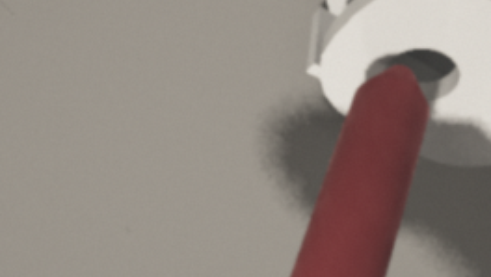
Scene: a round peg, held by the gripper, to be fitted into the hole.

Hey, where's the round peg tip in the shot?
[401, 74]

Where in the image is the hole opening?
[421, 75]

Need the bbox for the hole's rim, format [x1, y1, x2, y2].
[383, 48, 460, 101]

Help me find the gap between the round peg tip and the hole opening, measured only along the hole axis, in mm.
2.0 mm

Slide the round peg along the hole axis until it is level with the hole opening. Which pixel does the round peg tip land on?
[401, 67]

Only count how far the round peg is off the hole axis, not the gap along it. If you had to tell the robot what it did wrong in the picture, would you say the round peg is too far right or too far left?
I'd say it's too far left.

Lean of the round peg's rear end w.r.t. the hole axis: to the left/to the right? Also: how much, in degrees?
Left, 12°

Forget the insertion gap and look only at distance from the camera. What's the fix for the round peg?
Move it away from the camera.

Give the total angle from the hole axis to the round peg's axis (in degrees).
12°
